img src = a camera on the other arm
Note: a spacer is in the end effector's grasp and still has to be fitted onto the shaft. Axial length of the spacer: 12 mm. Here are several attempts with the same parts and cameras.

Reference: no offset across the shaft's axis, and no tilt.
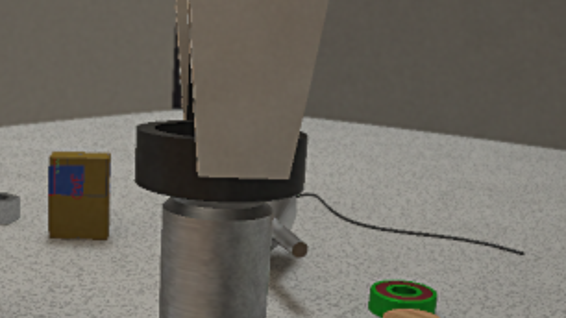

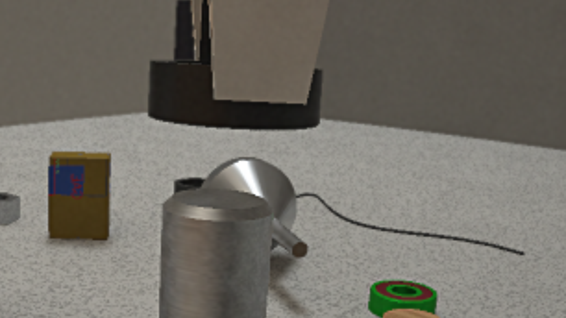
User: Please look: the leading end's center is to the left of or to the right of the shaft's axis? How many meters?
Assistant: Right, 0.002 m
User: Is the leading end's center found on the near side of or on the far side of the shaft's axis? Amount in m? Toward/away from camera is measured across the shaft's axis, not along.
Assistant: 0.000 m
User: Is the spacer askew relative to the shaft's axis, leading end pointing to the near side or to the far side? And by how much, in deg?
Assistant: 0°
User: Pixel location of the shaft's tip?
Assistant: (218, 198)
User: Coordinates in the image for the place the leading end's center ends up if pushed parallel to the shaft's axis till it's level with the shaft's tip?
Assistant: (229, 198)

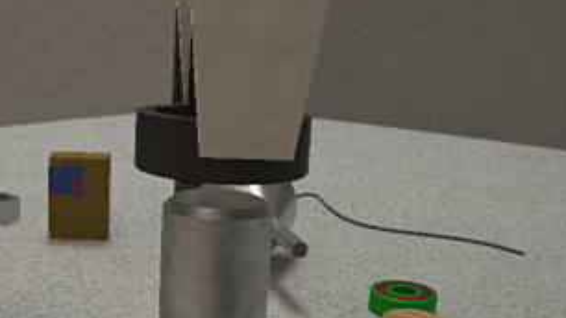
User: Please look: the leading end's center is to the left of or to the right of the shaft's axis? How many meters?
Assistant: 0.000 m
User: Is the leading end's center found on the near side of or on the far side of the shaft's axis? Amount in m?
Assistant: Near side, 0.003 m
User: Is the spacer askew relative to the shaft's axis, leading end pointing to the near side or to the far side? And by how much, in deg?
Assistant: 0°
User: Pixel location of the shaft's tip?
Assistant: (218, 198)
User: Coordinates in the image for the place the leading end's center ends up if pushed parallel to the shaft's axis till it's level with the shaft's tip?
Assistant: (219, 201)

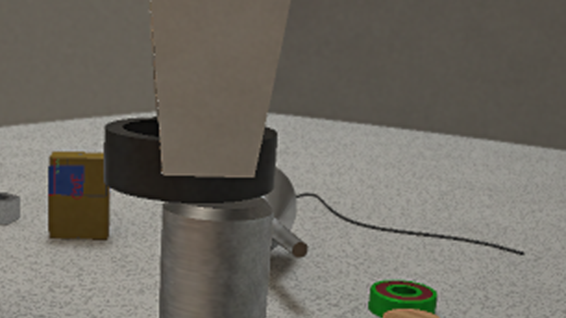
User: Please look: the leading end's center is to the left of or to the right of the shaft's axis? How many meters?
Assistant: Left, 0.006 m
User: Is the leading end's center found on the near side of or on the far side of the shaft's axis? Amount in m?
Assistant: Near side, 0.001 m
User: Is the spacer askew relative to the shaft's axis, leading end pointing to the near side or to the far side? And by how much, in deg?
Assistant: Far side, 2°
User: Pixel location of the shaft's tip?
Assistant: (218, 198)
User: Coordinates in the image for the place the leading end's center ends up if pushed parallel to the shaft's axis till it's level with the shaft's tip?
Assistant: (188, 197)

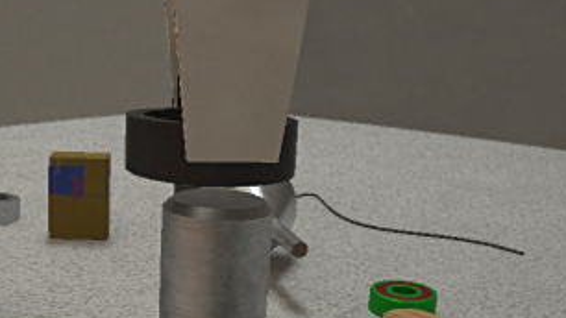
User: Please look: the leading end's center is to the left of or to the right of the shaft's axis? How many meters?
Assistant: Left, 0.002 m
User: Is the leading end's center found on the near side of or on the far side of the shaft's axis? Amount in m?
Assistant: 0.000 m
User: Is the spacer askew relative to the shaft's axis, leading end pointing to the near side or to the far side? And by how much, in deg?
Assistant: 0°
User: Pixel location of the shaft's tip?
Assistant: (218, 198)
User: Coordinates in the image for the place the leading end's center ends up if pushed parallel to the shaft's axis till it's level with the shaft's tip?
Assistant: (208, 197)

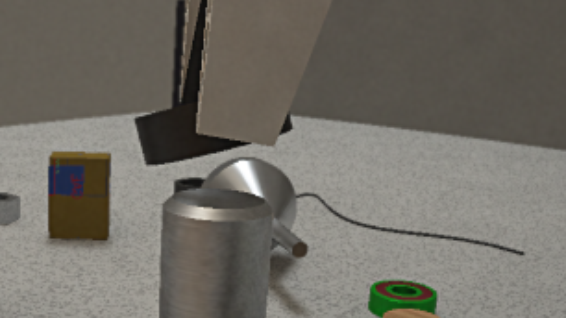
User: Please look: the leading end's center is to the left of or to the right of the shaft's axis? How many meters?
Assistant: 0.000 m
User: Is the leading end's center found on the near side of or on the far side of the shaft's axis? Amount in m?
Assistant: Far side, 0.019 m
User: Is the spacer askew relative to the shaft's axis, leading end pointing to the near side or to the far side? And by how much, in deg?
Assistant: Near side, 4°
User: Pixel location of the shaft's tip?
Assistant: (218, 198)
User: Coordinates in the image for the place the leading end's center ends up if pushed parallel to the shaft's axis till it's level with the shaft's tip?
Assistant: (217, 181)
